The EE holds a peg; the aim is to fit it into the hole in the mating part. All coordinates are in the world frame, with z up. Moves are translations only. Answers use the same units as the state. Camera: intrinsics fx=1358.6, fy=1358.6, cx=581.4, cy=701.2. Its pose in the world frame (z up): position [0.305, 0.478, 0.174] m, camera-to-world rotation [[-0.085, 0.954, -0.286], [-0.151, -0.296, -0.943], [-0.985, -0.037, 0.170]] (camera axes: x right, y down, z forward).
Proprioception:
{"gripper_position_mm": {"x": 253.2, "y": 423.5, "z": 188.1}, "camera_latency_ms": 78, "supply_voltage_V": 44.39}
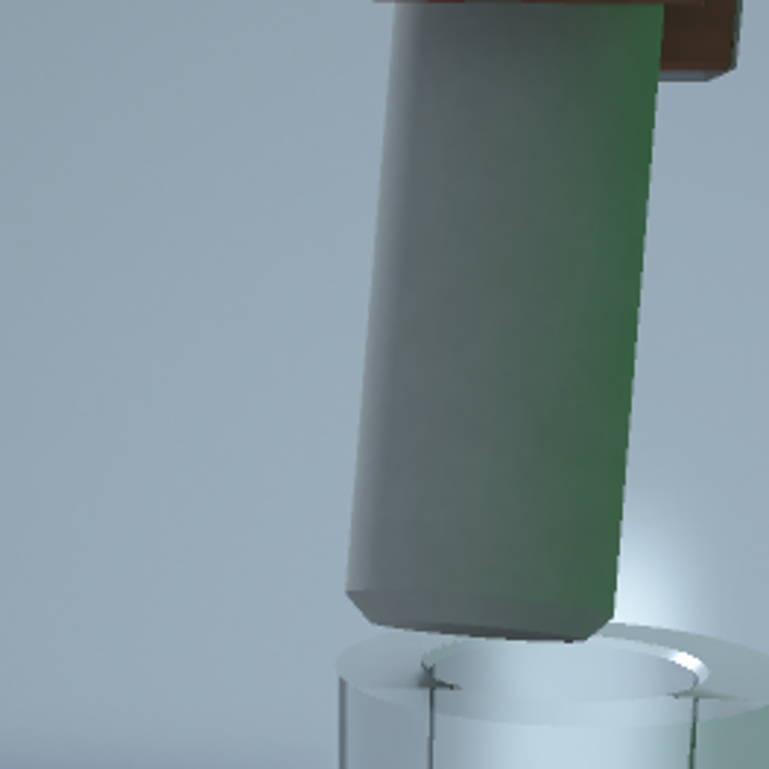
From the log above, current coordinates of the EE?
{"x": 253.2, "y": 423.5, "z": 188.1}
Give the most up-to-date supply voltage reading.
44.39 V
